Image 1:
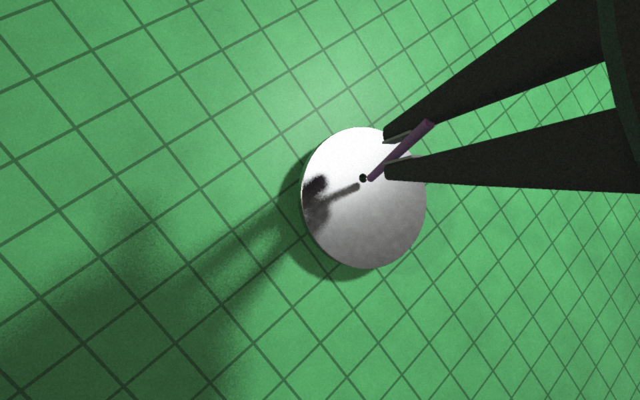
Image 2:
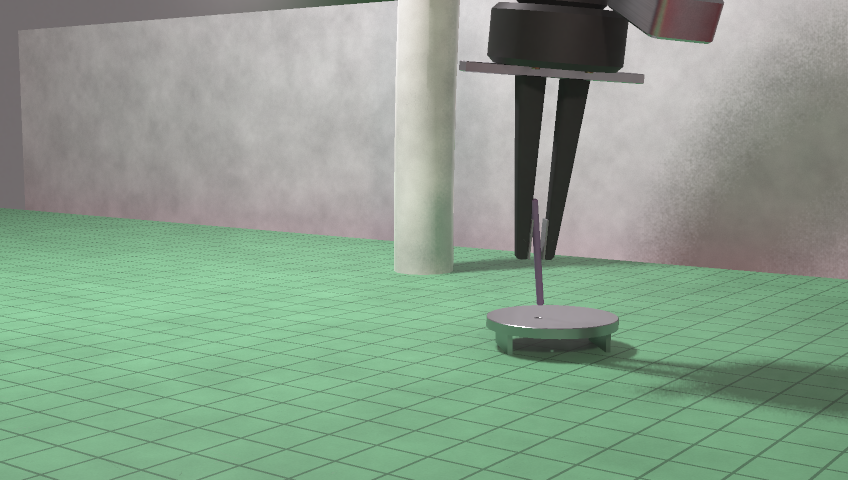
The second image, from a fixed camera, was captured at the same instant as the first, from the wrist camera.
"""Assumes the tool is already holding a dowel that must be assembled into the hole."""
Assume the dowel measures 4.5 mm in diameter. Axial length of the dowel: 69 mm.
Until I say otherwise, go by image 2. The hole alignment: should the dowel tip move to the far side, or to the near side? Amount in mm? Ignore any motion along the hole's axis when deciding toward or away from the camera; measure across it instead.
0 mm

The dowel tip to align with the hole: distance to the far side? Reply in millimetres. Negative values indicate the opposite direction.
0

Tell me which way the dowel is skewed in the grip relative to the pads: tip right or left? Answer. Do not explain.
right

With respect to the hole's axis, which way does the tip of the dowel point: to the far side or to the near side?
far side

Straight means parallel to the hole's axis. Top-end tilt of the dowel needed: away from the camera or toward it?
The top end needs tilting 14° away from the camera.

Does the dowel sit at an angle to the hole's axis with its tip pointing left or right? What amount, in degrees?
4 degrees right

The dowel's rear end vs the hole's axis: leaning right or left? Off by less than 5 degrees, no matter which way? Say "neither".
neither
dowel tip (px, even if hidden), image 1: (370, 178)
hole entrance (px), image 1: (363, 178)
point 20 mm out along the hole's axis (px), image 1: (381, 173)
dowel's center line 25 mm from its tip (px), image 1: (386, 163)
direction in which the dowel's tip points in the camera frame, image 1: [-0.16, 0.23, 0.96]
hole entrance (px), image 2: (538, 317)
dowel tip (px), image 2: (540, 304)
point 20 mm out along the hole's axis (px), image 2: (538, 285)
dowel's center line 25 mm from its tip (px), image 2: (538, 267)
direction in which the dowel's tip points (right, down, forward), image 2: [0.09, 0.93, 0.35]
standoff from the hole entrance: 8 mm
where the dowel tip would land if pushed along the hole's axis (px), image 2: (540, 317)
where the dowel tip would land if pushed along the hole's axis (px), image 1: (362, 180)

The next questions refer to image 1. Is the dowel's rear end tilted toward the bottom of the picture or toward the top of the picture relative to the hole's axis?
up

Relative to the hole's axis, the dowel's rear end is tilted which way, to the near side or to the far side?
near side

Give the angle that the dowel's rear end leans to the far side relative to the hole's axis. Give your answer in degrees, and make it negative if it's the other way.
-9
